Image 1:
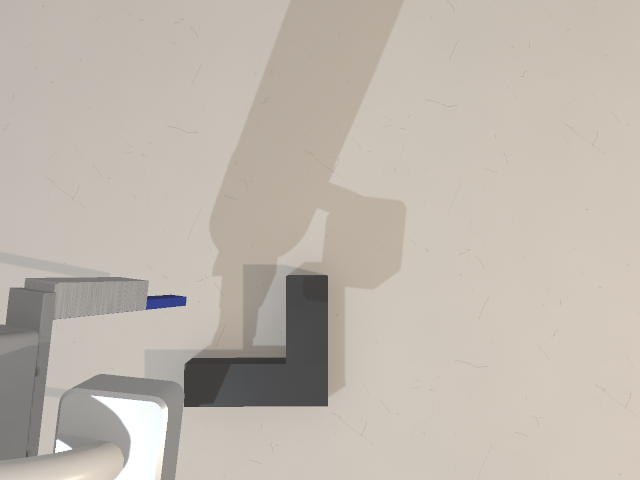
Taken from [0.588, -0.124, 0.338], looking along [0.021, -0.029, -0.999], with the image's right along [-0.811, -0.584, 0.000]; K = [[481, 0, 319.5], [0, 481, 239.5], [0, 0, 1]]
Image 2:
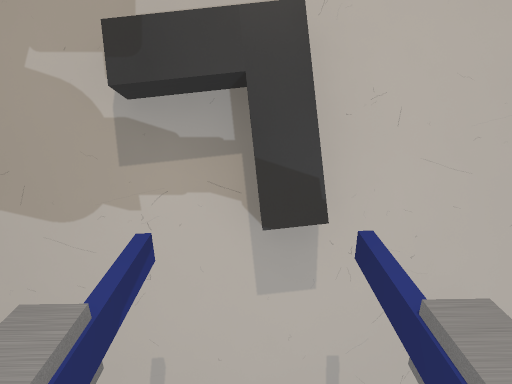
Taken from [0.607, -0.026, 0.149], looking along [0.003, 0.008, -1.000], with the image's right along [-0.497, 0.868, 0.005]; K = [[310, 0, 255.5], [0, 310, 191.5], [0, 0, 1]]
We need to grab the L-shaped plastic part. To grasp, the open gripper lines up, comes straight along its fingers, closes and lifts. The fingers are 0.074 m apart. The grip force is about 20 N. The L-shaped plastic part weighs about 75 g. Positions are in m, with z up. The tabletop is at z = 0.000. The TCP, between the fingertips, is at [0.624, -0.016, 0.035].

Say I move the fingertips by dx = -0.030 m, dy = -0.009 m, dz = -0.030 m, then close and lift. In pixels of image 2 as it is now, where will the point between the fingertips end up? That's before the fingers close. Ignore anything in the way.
[270, 168]

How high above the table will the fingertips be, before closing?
0.006 m

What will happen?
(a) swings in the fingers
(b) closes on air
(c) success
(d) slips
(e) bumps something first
c

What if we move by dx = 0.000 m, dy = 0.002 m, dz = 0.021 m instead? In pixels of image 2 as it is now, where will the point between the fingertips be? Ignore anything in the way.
[260, 261]

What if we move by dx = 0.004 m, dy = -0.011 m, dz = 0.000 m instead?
[224, 240]
